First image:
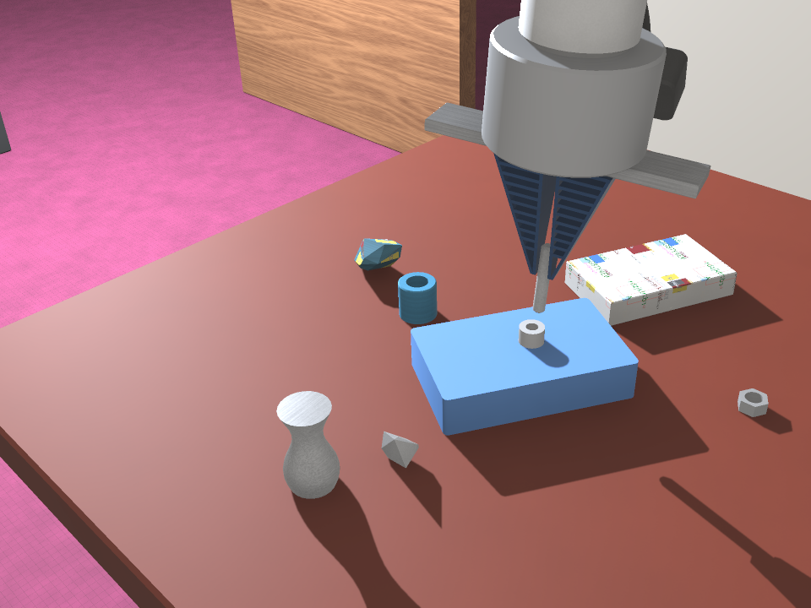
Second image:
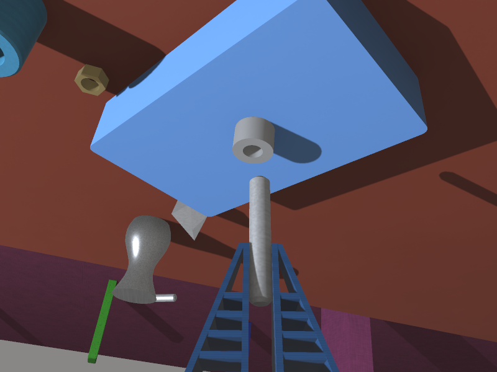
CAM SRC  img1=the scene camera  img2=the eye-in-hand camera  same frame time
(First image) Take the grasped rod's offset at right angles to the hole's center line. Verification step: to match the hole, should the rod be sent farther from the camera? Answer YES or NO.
YES
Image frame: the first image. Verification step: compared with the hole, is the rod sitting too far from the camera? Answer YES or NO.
NO
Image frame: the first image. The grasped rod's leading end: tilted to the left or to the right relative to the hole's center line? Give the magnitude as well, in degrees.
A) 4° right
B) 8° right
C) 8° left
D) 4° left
D
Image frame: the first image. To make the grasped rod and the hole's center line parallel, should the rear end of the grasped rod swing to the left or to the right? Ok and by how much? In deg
4° left
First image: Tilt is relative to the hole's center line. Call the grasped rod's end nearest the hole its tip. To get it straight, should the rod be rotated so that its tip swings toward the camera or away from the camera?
Toward the camera
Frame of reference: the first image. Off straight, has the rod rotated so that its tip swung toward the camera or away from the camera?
Away from the camera
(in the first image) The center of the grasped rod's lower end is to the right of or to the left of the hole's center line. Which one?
right
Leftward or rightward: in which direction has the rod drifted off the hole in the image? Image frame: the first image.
Rightward
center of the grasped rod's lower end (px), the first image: (538, 310)
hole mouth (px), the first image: (532, 326)
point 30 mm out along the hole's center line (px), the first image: (534, 276)
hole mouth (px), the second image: (252, 151)
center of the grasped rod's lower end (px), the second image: (259, 179)
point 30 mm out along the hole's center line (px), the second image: (244, 235)
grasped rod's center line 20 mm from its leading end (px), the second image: (260, 238)
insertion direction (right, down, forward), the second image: [0.09, -0.83, 0.55]
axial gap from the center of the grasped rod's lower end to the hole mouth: 11 mm
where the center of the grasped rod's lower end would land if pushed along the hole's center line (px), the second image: (261, 152)
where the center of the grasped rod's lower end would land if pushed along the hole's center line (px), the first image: (537, 328)
